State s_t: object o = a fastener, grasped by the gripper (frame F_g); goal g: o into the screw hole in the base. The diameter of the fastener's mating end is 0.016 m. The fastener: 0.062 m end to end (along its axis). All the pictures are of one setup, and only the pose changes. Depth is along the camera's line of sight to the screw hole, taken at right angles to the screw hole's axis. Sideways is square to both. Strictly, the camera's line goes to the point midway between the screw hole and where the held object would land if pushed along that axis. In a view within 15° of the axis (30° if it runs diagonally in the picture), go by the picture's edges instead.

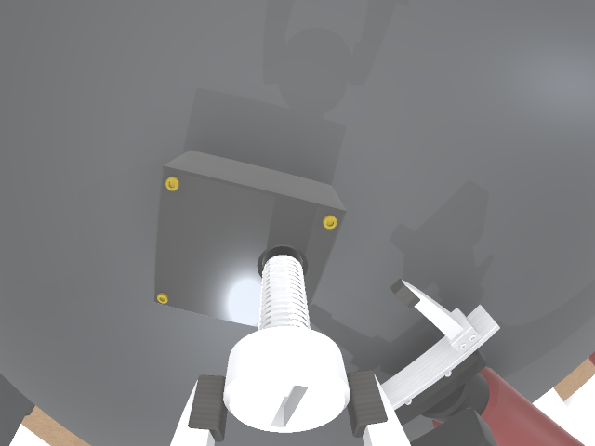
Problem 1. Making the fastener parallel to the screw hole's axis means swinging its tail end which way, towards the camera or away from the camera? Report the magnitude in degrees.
0 degrees
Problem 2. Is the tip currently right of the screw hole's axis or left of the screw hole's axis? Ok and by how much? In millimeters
0.0 mm
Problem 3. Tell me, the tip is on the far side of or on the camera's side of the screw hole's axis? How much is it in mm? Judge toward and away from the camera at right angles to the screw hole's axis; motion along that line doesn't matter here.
0.0 mm
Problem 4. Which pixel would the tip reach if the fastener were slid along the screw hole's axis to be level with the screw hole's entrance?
[282, 266]

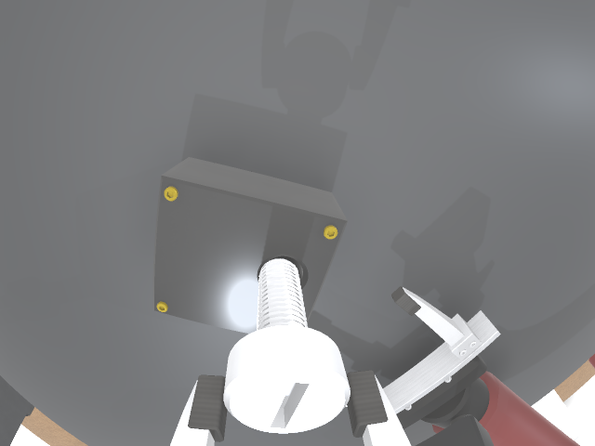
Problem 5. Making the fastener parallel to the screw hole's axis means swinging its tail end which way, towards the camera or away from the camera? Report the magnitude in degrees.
away, 2 degrees
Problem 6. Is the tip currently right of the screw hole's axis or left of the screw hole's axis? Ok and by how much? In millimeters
left, 1.5 mm
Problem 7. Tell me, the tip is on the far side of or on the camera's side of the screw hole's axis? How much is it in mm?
camera's side, 1.2 mm
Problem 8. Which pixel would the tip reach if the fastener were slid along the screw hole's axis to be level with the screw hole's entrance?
[278, 274]

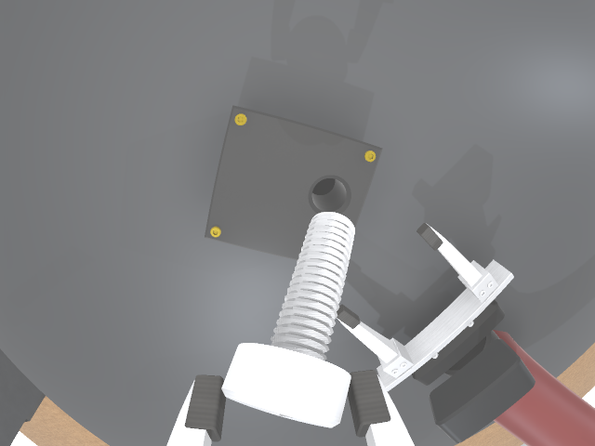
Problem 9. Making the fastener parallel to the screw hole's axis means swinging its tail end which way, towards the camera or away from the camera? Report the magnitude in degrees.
towards, 18 degrees
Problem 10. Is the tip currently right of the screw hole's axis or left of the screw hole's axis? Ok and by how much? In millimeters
left, 4.7 mm
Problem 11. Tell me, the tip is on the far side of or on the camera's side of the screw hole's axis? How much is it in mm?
camera's side, 3.0 mm
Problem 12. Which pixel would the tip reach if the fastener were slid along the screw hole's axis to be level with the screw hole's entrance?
[318, 195]

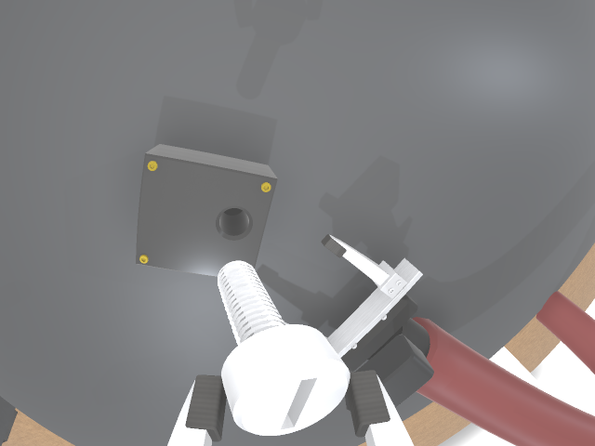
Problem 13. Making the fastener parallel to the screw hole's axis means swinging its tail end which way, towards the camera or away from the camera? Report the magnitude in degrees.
away, 1 degree
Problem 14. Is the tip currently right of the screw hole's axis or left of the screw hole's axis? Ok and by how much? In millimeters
left, 1.6 mm
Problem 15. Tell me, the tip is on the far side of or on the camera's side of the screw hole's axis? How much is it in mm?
far side, 0.7 mm
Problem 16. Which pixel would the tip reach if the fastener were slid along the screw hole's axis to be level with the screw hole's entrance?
[231, 225]

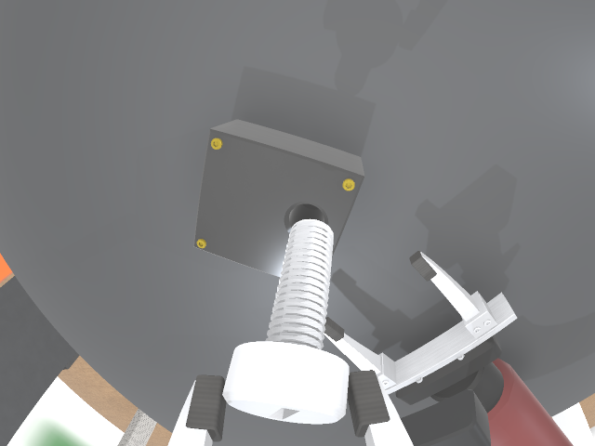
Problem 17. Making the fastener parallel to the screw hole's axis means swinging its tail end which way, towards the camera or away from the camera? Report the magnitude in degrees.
towards, 17 degrees
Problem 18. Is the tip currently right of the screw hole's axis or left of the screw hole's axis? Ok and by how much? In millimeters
right, 3.6 mm
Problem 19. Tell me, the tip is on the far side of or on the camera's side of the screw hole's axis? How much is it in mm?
camera's side, 11.1 mm
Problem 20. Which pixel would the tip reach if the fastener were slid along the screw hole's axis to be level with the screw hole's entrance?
[319, 203]

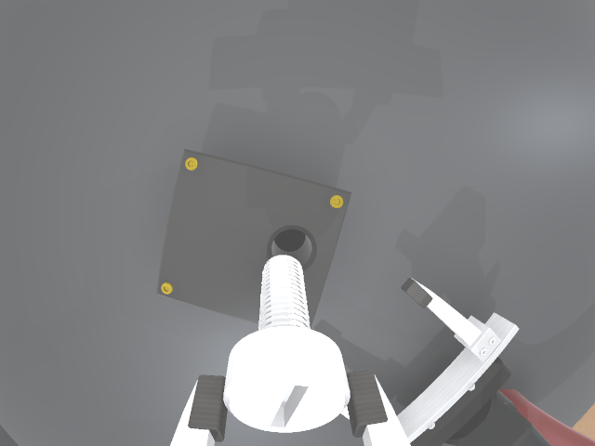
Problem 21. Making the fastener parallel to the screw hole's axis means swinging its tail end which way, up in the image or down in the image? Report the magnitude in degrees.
up, 16 degrees
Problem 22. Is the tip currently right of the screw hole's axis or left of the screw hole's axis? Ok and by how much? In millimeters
left, 3.9 mm
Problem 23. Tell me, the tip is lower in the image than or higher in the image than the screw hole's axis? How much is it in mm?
lower, 7.4 mm
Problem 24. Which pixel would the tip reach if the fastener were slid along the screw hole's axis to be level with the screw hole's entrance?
[282, 267]

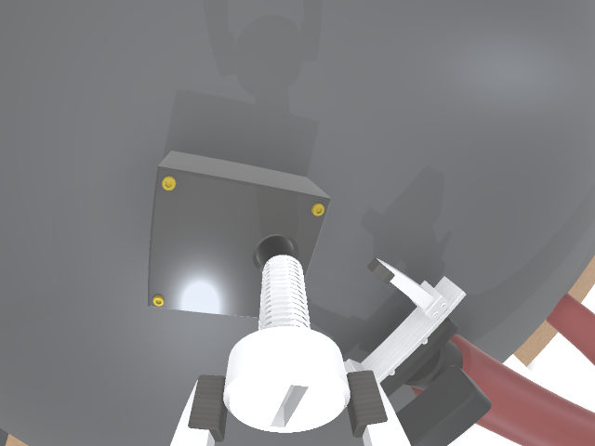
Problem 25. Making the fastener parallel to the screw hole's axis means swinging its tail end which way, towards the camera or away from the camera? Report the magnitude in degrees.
away, 5 degrees
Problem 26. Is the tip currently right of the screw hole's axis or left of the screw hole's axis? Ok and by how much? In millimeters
0.0 mm
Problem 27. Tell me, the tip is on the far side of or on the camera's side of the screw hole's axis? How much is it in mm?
0.0 mm
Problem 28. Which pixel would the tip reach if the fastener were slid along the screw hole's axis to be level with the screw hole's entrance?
[276, 255]

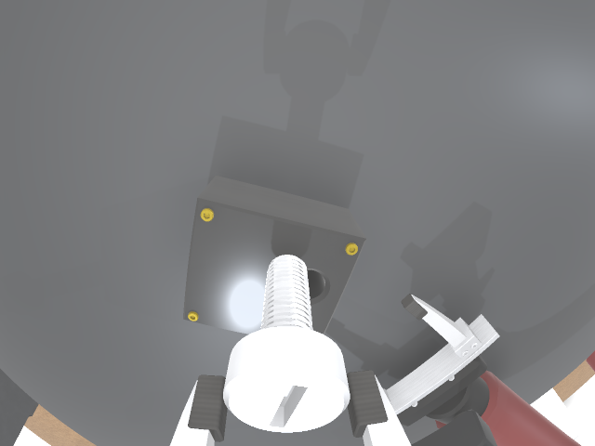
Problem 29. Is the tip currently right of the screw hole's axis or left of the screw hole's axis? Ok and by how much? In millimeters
left, 7.8 mm
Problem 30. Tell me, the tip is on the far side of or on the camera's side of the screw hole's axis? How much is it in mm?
camera's side, 15.6 mm
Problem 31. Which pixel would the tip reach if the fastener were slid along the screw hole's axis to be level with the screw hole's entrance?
[286, 260]
